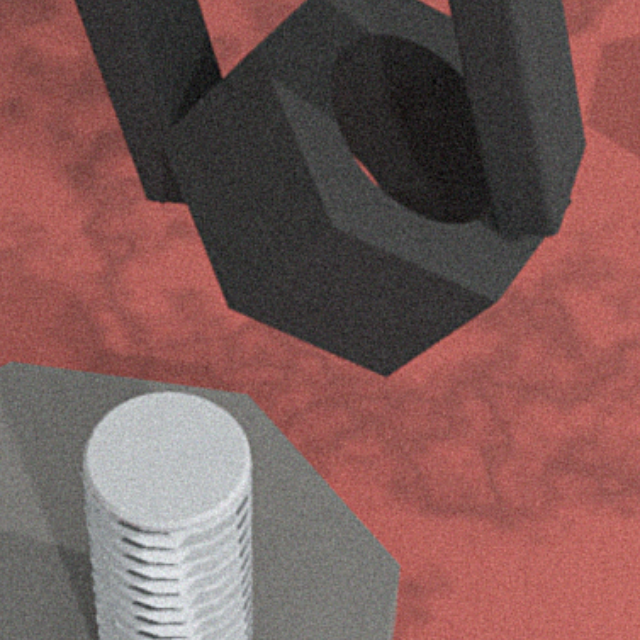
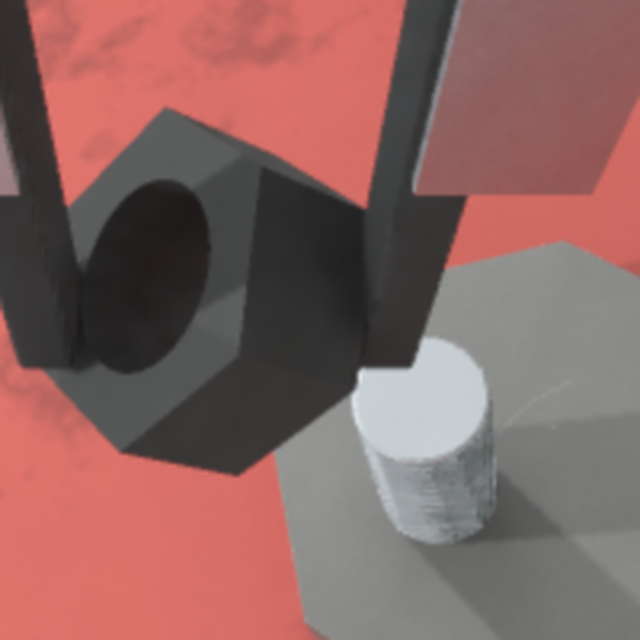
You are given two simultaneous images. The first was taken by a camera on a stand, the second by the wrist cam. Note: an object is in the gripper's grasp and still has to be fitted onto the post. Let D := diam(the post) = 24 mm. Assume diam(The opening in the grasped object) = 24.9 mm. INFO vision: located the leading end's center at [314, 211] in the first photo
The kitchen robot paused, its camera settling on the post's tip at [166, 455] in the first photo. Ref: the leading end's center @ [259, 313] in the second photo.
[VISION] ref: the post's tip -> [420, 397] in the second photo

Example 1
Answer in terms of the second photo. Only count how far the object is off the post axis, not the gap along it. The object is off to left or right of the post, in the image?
Left
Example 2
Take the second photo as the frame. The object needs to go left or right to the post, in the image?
Right
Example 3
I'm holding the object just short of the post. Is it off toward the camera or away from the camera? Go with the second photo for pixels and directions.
It's off toward the camera.
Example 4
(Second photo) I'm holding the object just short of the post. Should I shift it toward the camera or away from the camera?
I should shift it away from the camera.
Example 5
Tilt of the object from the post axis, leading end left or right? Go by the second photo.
right
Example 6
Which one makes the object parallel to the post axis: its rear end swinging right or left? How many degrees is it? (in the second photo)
right, 35 degrees
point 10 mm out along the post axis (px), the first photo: [163, 411]
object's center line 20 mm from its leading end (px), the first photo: [417, 129]
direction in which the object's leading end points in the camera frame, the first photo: [-0.49, 0.47, 0.73]
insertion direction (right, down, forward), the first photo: [0.07, 0.67, 0.74]
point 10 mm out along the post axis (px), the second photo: [415, 374]
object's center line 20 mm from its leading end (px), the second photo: [144, 276]
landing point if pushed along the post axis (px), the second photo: [314, 440]
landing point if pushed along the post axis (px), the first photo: [307, 455]
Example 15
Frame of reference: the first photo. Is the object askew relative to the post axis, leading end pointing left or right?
left
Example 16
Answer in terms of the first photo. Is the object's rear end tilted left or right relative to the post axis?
right
